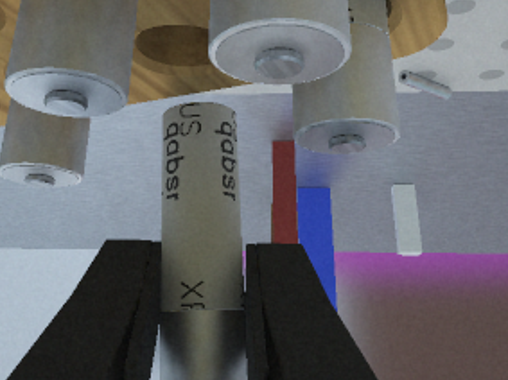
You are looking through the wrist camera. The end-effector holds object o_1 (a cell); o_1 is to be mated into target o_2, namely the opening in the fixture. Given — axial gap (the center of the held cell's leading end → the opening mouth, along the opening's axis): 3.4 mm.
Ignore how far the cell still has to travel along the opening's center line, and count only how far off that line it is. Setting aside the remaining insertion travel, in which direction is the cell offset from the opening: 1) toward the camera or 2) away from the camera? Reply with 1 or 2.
2
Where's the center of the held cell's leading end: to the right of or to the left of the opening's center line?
Right
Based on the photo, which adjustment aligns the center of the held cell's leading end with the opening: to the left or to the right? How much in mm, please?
3.6 mm left
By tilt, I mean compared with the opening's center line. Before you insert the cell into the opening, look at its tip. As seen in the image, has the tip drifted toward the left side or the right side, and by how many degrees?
The left side, 3.2 degrees
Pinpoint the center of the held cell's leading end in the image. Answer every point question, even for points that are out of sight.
(199, 114)
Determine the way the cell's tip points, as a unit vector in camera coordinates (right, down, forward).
[-0.03, -0.90, 0.44]
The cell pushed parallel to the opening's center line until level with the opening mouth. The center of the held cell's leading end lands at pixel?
(200, 98)
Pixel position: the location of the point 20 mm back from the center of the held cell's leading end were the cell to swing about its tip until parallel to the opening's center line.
(195, 218)
